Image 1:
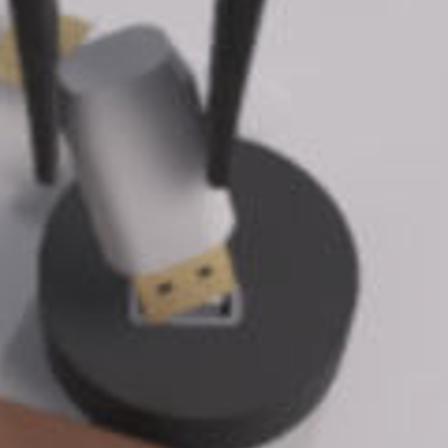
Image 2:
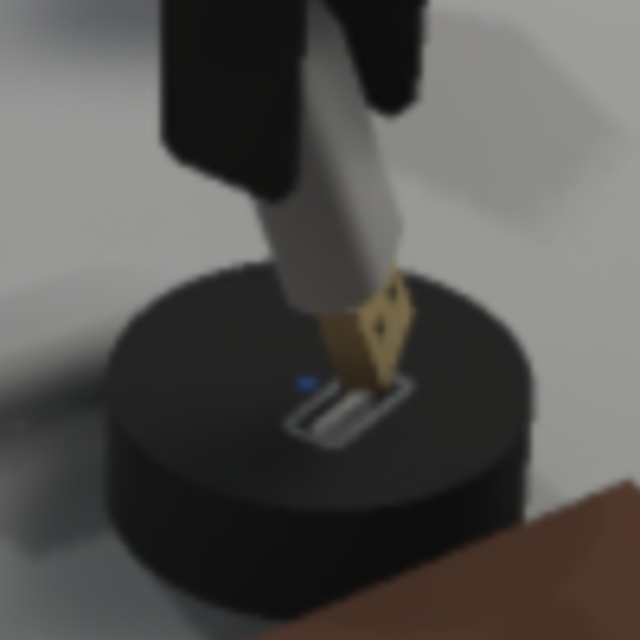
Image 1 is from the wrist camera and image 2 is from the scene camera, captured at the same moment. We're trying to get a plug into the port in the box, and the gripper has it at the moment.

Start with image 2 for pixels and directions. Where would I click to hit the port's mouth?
(349, 405)
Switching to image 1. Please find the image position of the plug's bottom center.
(187, 295)
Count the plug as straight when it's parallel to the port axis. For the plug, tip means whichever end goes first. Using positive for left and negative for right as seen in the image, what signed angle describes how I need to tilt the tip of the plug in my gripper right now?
14°
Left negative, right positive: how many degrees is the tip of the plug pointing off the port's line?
14°
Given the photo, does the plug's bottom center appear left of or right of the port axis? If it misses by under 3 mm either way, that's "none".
none
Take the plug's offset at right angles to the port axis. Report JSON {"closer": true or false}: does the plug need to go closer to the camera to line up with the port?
{"closer": false}
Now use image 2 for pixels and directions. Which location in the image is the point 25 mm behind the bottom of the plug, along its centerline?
(311, 158)
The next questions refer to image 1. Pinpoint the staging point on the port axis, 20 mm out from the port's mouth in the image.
(191, 226)
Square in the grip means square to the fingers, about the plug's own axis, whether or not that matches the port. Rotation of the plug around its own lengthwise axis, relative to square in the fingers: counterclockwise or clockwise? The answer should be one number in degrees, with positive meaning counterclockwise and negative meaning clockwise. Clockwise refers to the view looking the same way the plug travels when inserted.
20
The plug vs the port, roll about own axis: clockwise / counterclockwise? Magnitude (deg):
counterclockwise, 21°
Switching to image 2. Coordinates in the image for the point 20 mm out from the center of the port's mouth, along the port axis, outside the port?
(357, 239)
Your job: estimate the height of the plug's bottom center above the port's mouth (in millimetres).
8 mm
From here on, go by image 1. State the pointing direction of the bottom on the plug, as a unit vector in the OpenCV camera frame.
[0.22, 0.65, 0.73]
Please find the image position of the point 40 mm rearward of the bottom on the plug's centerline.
(118, 71)
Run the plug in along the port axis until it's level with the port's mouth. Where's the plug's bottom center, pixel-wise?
(185, 322)
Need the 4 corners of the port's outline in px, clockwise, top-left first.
(138, 283), (231, 285), (232, 318), (137, 315)
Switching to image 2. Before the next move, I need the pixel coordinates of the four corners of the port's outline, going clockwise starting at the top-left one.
(293, 425), (365, 368), (404, 386), (332, 443)
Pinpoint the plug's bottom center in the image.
(378, 354)
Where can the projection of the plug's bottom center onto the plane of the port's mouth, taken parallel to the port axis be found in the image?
(375, 417)
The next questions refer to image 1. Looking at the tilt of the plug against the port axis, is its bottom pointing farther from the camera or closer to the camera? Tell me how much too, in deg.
closer, 11°
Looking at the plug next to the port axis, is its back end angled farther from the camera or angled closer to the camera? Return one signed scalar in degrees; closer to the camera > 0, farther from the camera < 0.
-11
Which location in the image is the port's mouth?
(185, 300)
